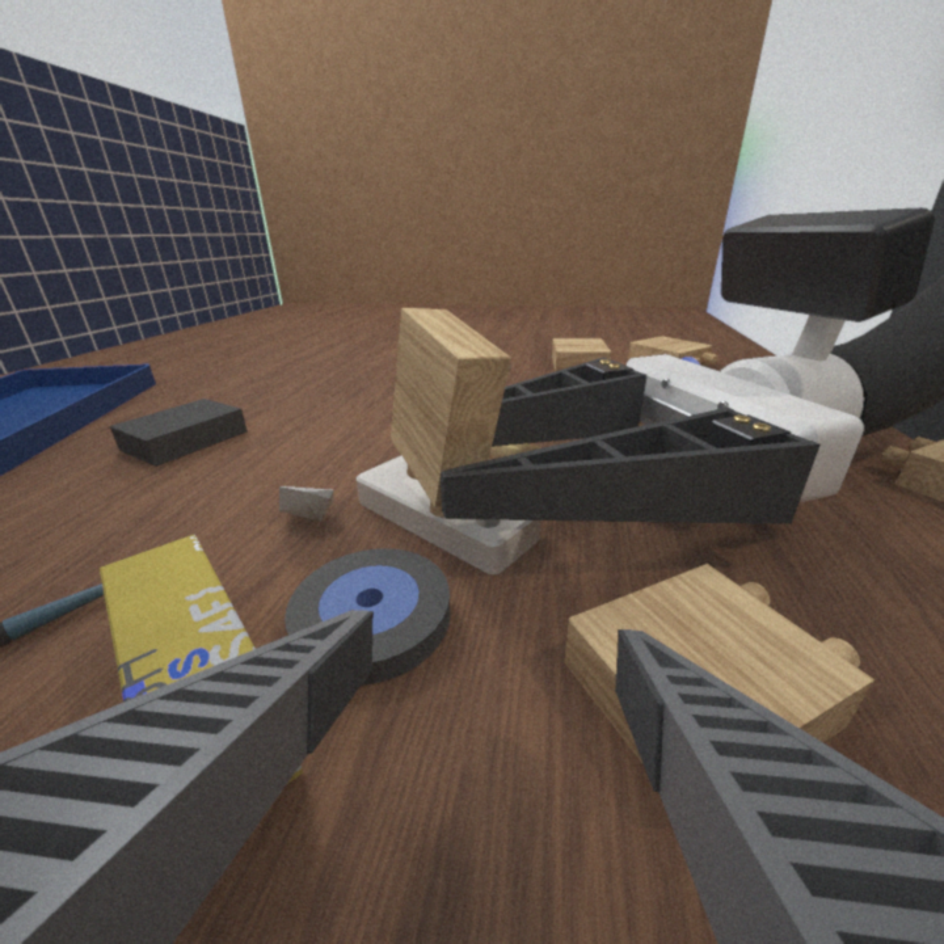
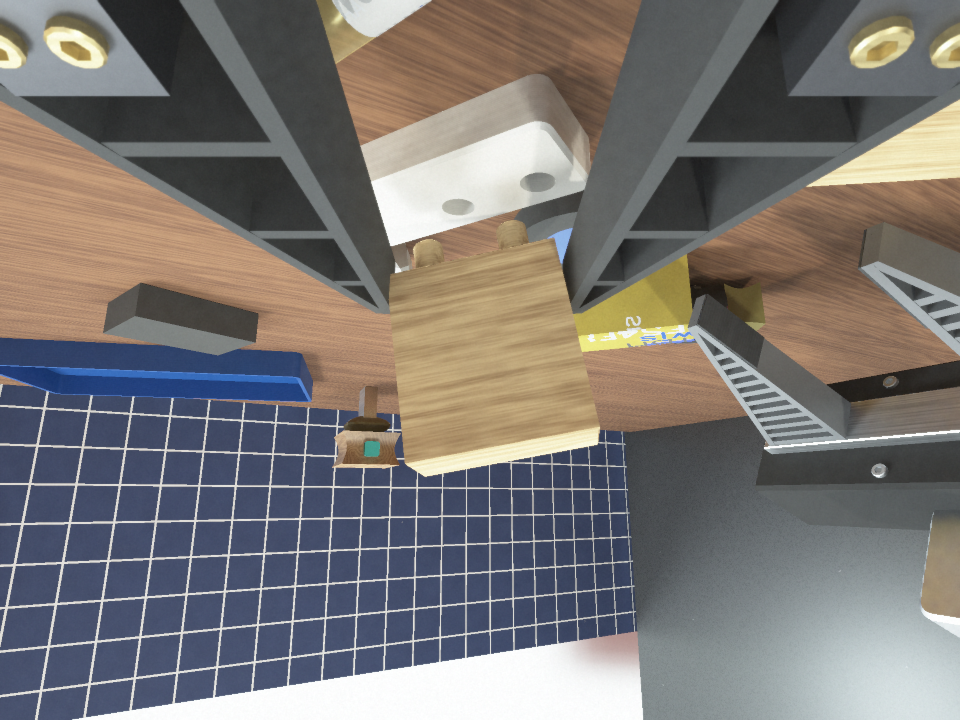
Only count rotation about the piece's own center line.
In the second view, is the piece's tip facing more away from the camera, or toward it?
Away

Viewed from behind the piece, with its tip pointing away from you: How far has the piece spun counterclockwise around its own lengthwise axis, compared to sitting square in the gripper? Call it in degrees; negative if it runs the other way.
+10

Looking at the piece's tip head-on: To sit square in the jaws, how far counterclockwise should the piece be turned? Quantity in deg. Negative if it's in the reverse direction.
+10

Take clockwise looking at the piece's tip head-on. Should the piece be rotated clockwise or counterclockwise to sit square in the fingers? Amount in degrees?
10° counterclockwise
